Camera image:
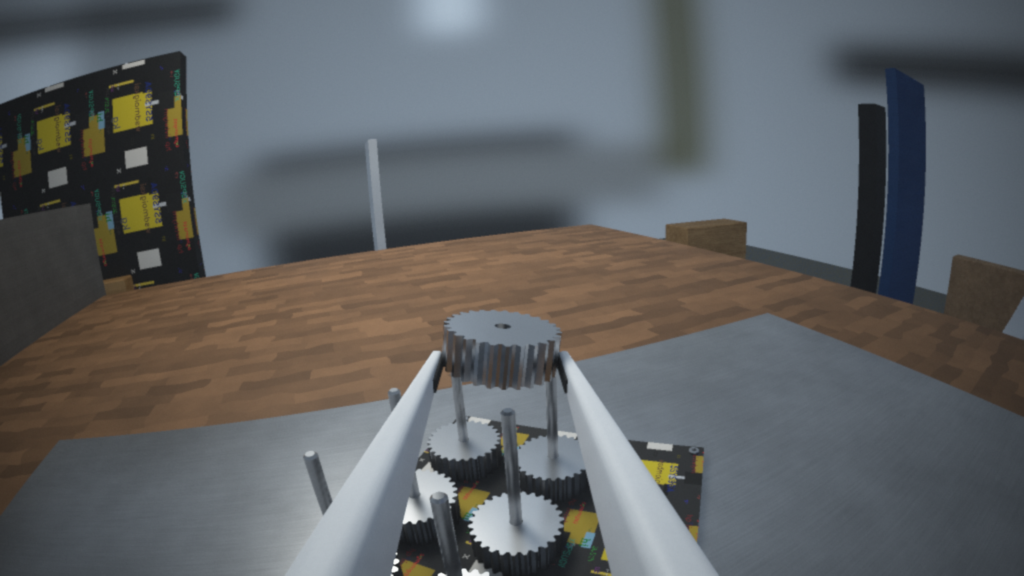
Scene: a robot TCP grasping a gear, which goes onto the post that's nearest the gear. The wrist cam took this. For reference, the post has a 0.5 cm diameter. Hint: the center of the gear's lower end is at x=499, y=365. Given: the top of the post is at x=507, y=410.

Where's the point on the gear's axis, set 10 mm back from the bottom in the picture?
x=502, y=336
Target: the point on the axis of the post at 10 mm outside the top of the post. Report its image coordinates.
x=505, y=384
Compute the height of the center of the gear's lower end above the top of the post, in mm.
16.5 mm
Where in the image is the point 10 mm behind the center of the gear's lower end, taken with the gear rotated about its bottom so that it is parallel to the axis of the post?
x=497, y=337
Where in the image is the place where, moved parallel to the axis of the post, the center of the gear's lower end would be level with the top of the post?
x=502, y=408
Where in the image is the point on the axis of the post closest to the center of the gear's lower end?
x=504, y=366
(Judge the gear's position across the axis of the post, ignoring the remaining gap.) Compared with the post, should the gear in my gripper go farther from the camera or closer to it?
It should go closer to the camera.
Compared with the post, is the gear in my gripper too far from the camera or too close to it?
It's too far from the camera.
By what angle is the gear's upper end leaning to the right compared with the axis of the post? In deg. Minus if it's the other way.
8
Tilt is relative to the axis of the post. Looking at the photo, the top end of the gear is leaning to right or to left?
right
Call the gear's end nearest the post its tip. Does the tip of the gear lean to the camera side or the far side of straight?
It leans to the camera side, by 2°.
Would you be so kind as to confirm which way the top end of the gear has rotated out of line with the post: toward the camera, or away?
Away
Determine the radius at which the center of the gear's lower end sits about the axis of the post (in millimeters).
2.1 mm
